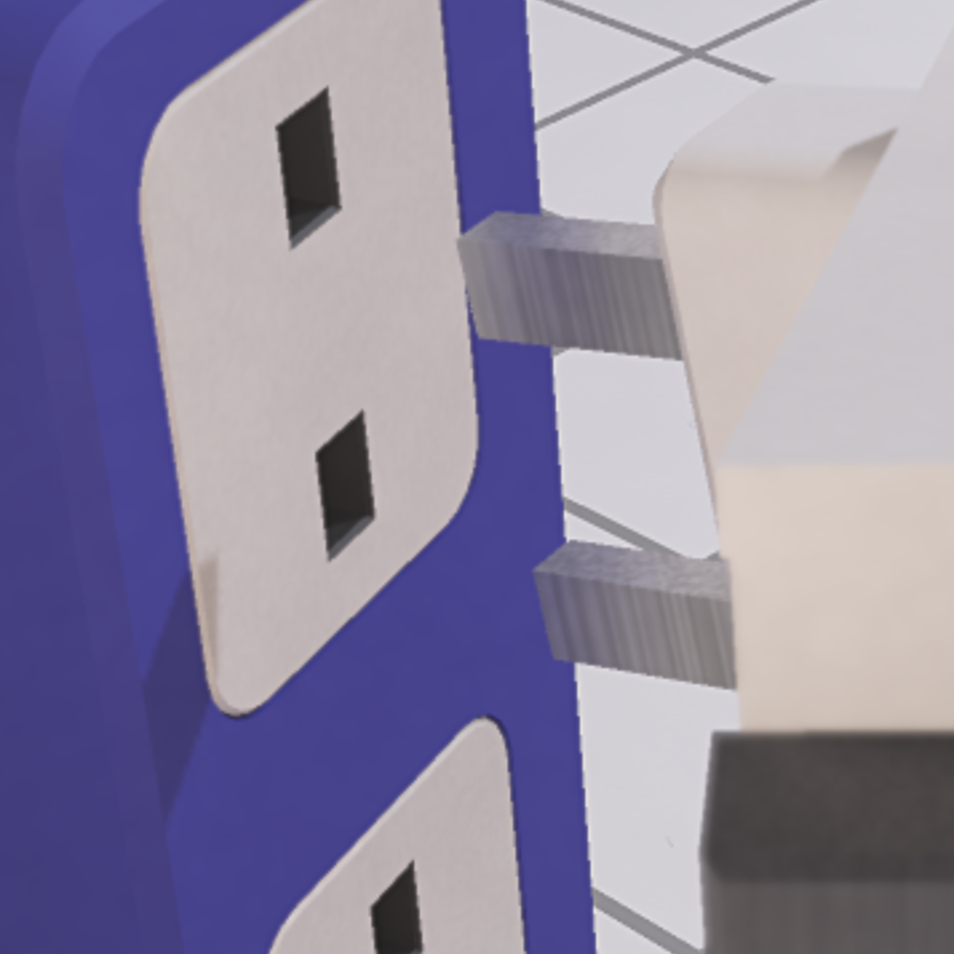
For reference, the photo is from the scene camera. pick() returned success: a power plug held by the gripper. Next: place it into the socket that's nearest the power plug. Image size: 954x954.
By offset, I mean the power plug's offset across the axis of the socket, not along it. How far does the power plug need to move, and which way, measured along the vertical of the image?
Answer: 3.9 mm toward the top
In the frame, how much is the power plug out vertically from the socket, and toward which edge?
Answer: 3.9 mm, toward the bottom edge
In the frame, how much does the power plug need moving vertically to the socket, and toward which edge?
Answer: 3.9 mm, toward the top edge
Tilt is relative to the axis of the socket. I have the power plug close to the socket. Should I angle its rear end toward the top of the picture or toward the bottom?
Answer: Bottom
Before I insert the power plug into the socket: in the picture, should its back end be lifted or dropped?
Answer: Dropped
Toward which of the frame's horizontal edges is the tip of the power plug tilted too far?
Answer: Toward the bottom edge
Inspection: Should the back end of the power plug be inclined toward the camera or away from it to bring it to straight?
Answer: The back end should be inclined 10° away from the camera.
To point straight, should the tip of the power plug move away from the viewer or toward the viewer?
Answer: toward
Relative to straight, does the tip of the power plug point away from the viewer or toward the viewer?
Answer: away
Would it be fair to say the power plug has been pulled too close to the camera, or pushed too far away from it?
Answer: pushed
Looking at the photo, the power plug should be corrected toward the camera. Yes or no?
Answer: Yes
